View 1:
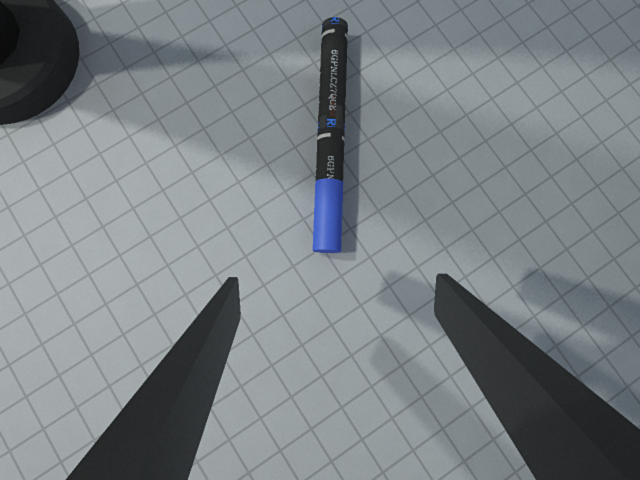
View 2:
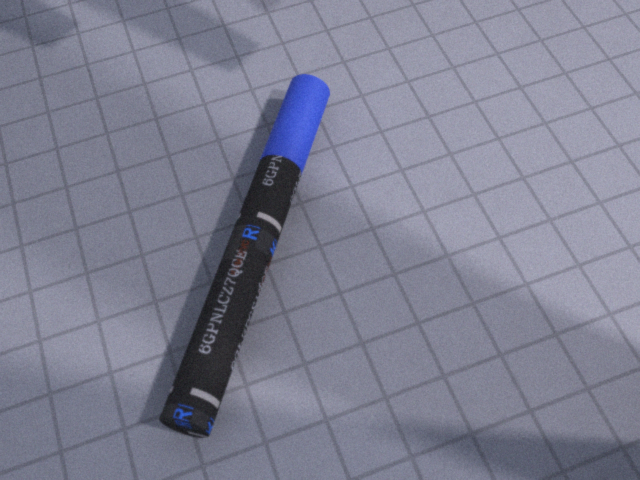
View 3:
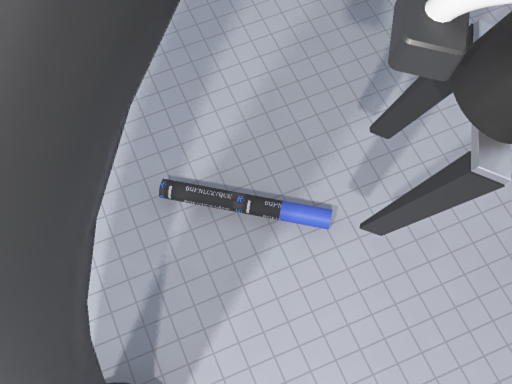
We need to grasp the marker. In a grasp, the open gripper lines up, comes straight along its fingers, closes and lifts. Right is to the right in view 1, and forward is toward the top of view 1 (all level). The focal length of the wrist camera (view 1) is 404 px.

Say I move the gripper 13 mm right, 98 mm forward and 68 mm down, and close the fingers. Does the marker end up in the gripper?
Yes.

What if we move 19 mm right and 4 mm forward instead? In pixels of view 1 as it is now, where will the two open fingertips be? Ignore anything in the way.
(289, 286) and (483, 282)

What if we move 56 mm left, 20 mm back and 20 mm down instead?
(113, 345) and (292, 341)

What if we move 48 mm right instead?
(364, 296) and (556, 293)

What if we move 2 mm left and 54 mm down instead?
(254, 298) and (400, 295)

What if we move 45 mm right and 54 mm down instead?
(344, 298) and (488, 295)

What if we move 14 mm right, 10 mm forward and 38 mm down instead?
(284, 277) and (439, 274)

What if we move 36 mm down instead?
(253, 297) and (412, 294)

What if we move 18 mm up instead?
(229, 296) and (451, 291)
